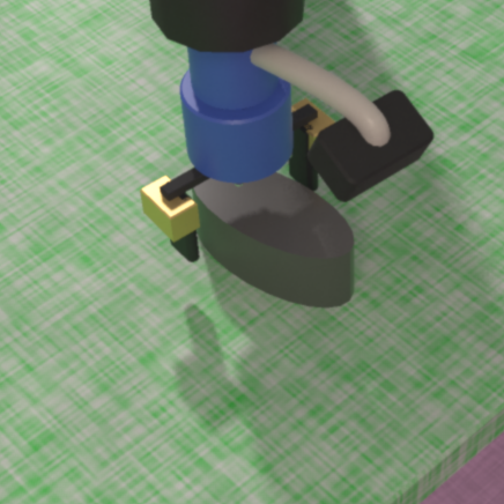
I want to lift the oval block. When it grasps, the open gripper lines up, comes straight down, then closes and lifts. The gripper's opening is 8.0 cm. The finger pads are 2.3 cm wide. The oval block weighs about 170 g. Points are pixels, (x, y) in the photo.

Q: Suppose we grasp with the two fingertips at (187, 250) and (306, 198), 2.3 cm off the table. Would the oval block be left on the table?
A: No
